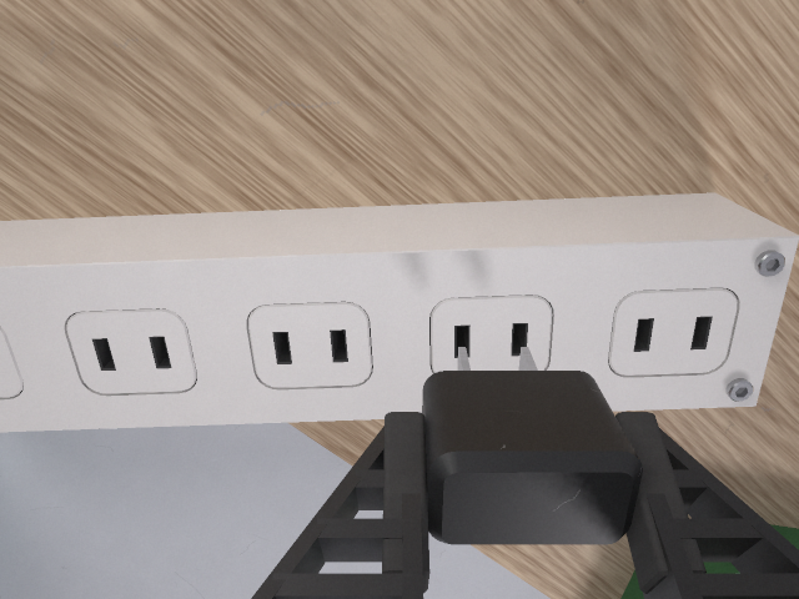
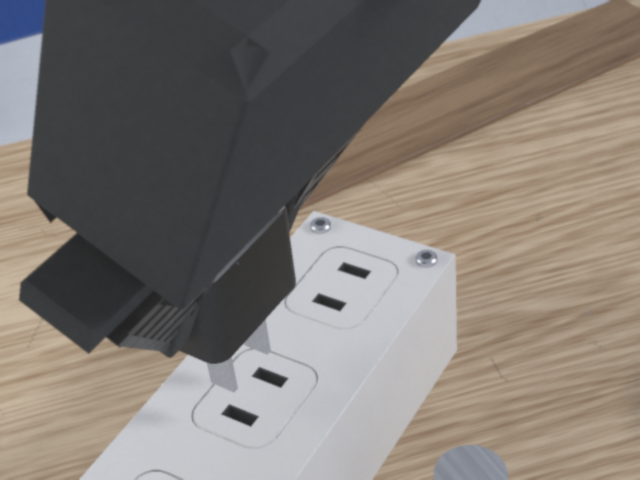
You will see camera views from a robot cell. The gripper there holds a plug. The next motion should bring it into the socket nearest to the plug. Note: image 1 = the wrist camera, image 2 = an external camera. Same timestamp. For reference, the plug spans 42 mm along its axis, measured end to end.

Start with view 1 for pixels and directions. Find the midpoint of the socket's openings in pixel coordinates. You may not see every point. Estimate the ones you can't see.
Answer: x=490, y=340
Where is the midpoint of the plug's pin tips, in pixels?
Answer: x=492, y=359
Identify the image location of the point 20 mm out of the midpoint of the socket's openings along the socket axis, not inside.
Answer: x=506, y=391
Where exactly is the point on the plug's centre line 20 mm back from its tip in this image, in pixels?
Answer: x=508, y=417
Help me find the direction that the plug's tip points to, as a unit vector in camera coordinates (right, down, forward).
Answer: [0.00, -0.42, 0.91]
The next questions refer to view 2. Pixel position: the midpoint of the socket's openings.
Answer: x=255, y=396
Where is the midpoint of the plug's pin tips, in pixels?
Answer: x=241, y=367
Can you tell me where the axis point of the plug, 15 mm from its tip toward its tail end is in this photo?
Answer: x=232, y=319
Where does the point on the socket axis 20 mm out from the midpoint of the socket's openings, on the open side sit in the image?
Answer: x=243, y=334
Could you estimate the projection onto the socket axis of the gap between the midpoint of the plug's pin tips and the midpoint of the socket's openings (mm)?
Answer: 10
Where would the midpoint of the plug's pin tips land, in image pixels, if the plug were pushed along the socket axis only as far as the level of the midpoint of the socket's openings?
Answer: x=247, y=397
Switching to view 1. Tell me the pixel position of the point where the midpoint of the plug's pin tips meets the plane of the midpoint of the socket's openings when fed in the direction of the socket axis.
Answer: x=485, y=335
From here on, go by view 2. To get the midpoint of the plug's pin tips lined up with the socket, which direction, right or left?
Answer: right
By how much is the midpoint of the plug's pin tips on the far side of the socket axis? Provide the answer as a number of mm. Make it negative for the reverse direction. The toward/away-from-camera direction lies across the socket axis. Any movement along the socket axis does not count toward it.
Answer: 0
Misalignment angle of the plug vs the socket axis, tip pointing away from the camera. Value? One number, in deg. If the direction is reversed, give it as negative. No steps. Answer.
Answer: 0
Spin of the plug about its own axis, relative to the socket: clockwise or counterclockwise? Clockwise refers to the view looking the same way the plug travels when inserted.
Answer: clockwise
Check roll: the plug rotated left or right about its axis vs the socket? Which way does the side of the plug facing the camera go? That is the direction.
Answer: left
